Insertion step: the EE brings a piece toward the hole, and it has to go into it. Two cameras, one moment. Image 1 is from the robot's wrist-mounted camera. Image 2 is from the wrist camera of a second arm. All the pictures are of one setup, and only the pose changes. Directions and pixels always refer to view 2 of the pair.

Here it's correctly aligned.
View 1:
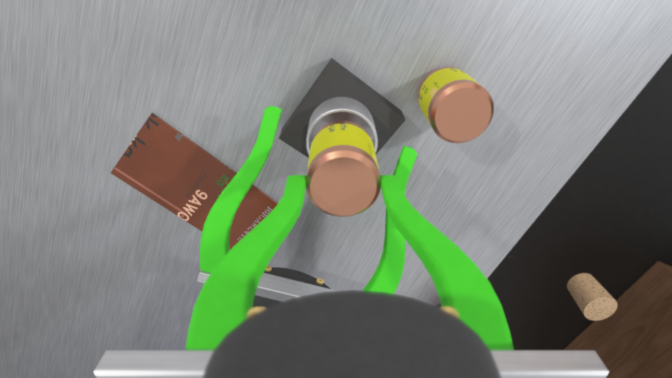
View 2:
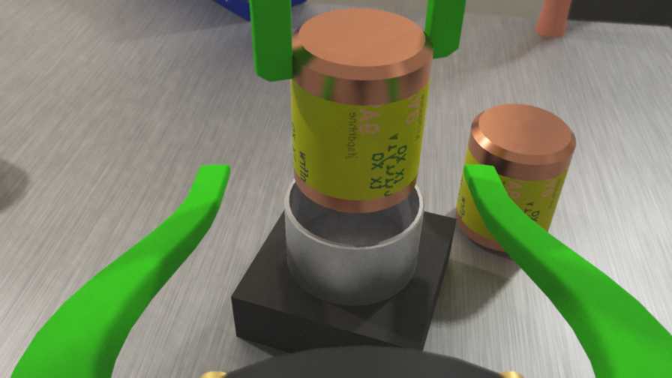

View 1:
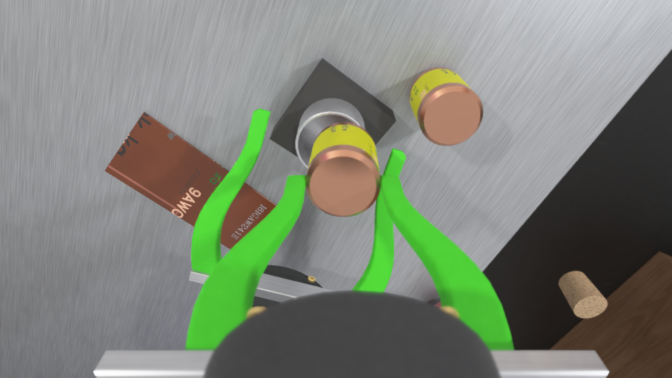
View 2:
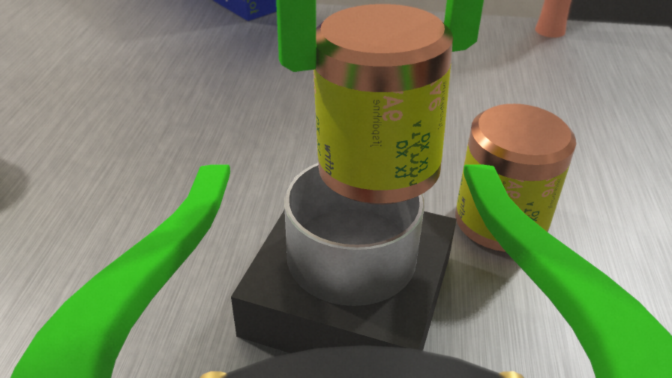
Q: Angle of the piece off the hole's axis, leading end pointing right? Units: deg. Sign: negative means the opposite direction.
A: +2.5

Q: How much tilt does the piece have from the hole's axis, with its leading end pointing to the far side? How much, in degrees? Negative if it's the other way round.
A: -2.8

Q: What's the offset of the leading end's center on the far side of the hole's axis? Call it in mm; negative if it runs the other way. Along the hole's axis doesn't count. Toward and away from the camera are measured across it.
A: +3.1
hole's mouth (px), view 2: (354, 198)

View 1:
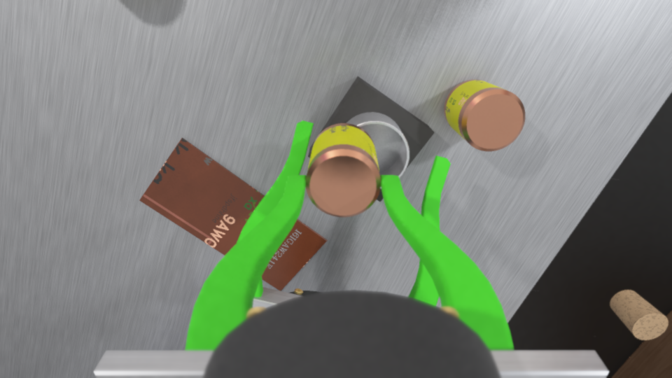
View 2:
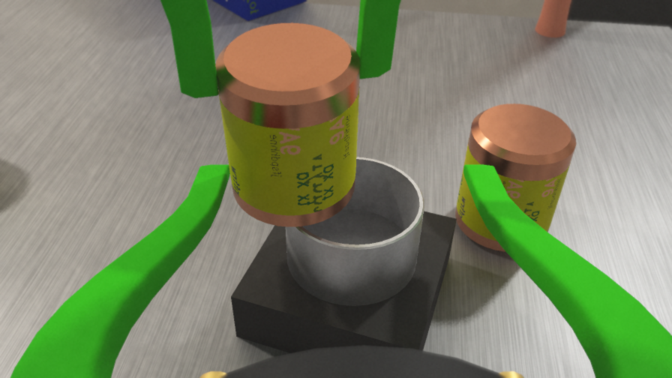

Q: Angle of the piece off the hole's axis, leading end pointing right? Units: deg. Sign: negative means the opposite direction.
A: +0.4

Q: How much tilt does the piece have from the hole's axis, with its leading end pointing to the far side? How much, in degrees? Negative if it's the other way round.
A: +3.6

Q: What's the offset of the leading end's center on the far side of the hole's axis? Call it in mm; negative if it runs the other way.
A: -0.3
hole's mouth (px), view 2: (354, 198)

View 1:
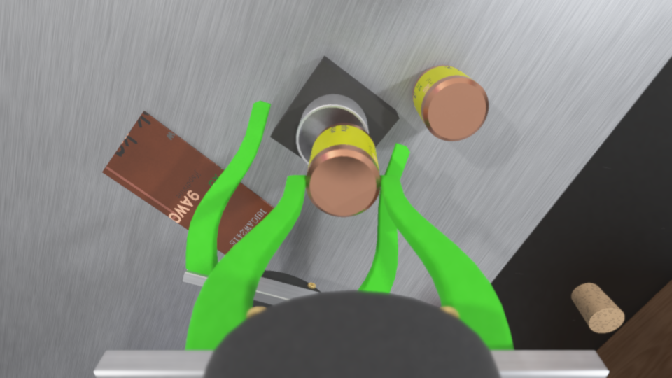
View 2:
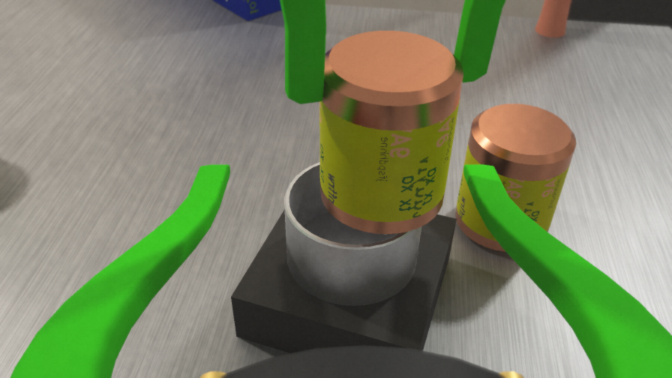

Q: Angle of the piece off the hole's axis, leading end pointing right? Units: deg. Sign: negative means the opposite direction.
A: +0.3

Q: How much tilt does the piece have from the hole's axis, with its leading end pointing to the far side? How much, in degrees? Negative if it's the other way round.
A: +0.1

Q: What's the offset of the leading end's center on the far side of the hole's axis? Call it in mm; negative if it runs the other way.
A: -2.2
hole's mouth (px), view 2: (354, 198)
